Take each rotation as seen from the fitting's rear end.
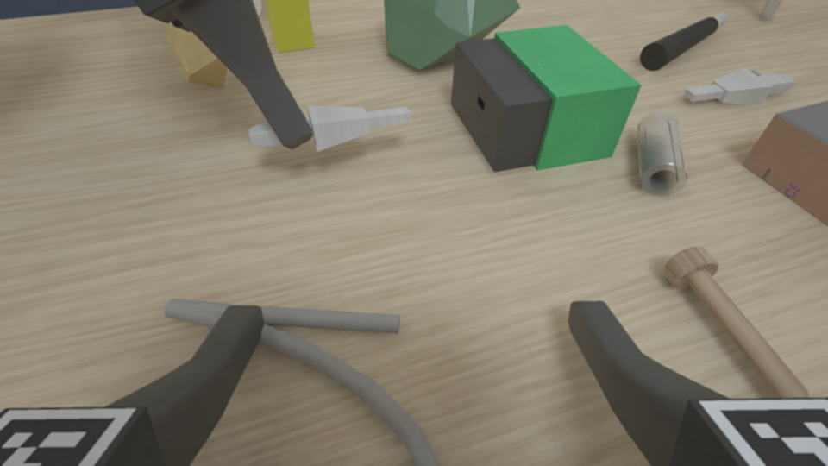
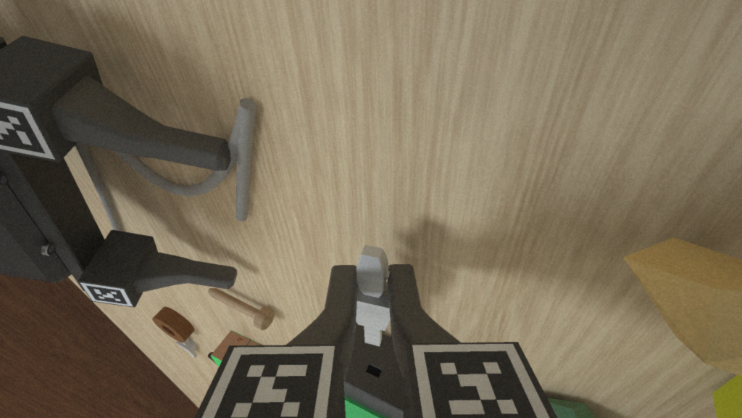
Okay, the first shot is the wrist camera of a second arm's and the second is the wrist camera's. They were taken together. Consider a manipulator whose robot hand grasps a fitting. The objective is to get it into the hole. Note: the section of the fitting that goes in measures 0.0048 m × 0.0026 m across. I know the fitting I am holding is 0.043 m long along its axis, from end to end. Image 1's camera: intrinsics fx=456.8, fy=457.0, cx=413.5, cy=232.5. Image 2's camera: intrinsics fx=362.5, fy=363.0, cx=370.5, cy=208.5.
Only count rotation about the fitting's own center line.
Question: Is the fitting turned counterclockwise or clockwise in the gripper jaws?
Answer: Clockwise

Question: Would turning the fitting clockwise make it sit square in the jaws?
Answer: No
